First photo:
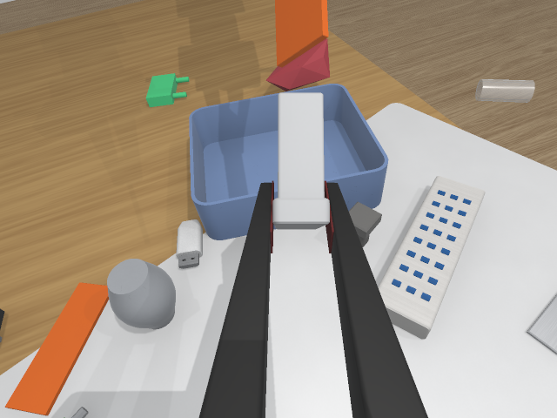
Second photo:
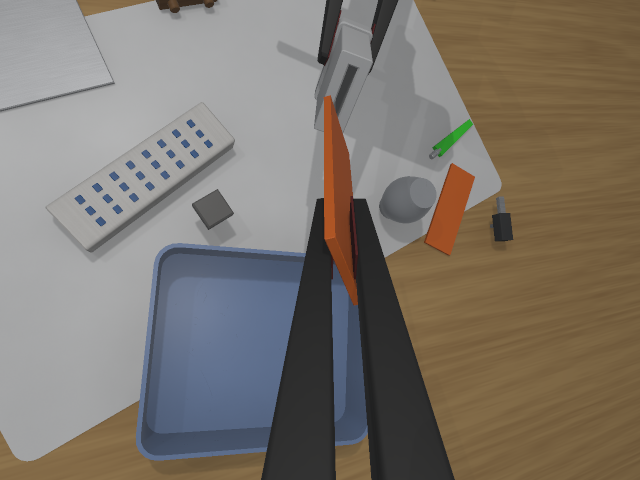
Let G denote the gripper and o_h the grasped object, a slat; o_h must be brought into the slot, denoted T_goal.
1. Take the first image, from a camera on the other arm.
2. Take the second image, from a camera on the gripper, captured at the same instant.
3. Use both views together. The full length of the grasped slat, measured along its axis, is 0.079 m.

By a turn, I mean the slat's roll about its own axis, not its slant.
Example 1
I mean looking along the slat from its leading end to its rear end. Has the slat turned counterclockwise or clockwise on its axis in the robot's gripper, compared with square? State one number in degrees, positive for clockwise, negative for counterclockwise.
+18

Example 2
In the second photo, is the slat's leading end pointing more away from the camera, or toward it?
Away

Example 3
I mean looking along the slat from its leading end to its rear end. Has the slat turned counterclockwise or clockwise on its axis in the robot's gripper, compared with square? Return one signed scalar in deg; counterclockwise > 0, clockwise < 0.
-18
